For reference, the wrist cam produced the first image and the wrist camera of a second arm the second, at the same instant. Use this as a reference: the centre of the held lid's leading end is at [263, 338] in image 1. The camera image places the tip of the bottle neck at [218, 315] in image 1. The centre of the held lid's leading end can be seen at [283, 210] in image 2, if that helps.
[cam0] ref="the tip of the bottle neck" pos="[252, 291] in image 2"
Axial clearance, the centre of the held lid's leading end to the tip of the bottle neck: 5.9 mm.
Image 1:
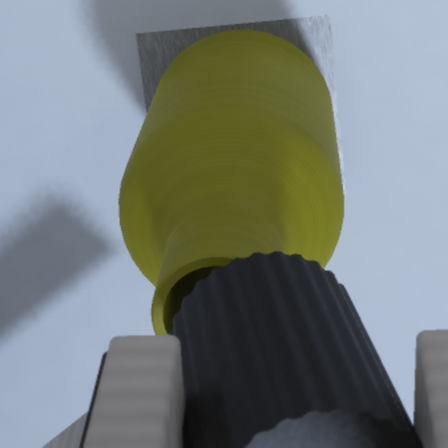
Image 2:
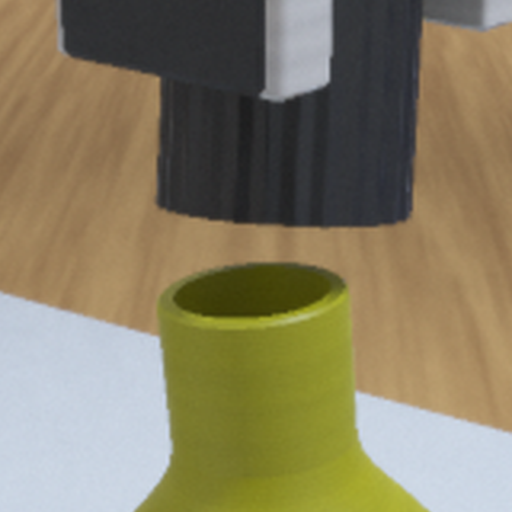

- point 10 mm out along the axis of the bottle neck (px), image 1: [212, 363]
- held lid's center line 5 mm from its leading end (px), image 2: [286, 156]
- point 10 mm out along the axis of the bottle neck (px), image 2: [243, 184]
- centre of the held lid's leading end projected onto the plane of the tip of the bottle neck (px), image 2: [288, 270]
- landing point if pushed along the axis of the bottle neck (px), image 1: [264, 311]
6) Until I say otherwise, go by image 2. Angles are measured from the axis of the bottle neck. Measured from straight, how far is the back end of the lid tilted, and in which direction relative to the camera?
9°, away from the camera
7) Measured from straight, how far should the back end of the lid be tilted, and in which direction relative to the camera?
9°, toward the camera
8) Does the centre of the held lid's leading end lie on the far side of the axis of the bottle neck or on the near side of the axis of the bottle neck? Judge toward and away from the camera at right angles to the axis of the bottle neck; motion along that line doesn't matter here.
far side
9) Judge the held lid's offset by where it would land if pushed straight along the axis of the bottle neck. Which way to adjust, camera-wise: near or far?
Near.
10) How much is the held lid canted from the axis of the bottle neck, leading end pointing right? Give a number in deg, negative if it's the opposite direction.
-7
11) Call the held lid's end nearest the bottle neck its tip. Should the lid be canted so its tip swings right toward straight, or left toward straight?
Right
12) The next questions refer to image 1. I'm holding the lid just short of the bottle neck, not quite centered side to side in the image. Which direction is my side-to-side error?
Rightward.
